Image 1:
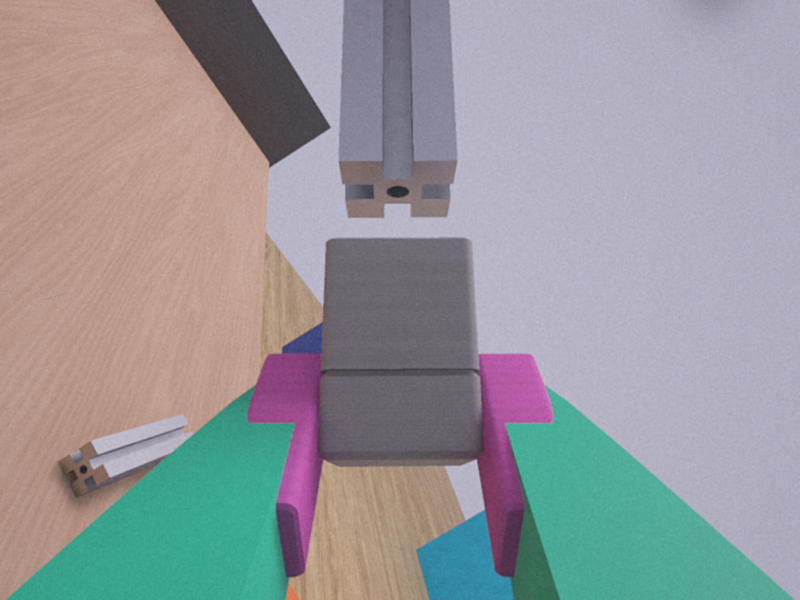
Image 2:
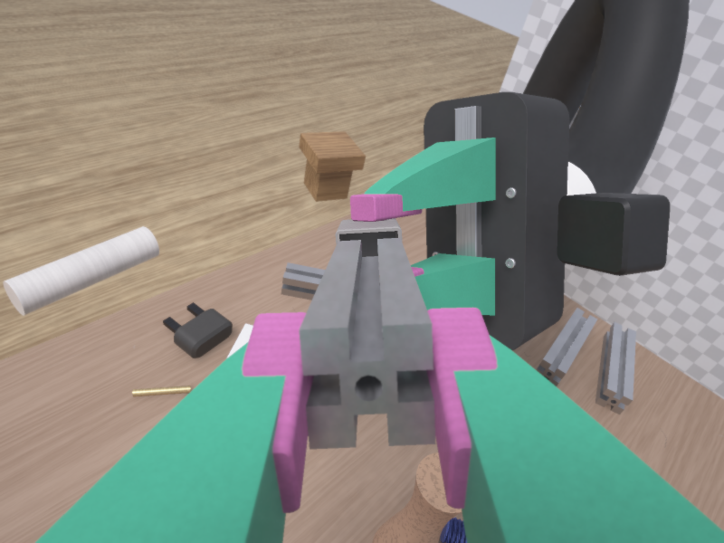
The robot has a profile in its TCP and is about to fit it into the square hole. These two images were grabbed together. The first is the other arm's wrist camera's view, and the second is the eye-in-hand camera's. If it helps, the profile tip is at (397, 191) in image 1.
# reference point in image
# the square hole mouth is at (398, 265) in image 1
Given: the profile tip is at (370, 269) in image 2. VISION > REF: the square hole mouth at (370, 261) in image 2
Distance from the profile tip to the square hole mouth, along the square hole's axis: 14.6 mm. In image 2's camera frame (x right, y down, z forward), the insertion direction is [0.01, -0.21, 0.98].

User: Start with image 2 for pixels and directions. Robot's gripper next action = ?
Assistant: It's lined up and straight, so guide it straight in.
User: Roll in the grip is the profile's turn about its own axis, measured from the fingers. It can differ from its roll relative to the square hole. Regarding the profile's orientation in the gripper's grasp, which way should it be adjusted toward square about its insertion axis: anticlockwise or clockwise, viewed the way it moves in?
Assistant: Clockwise
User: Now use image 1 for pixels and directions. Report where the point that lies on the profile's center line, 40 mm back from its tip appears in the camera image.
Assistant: (396, 24)
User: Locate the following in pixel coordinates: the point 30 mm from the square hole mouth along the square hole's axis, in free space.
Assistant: (397, 122)
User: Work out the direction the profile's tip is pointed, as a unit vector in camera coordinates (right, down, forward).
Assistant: [0.01, 0.94, -0.34]
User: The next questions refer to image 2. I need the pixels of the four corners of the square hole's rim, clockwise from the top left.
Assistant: (339, 234), (397, 230), (400, 287), (343, 290)
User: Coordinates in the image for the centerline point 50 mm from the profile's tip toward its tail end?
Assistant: (370, 315)
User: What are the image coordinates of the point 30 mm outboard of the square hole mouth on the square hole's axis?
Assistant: (370, 280)
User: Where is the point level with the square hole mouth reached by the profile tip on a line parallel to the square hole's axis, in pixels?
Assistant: (370, 261)
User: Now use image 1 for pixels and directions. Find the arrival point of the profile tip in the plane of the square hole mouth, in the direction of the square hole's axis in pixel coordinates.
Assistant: (398, 264)
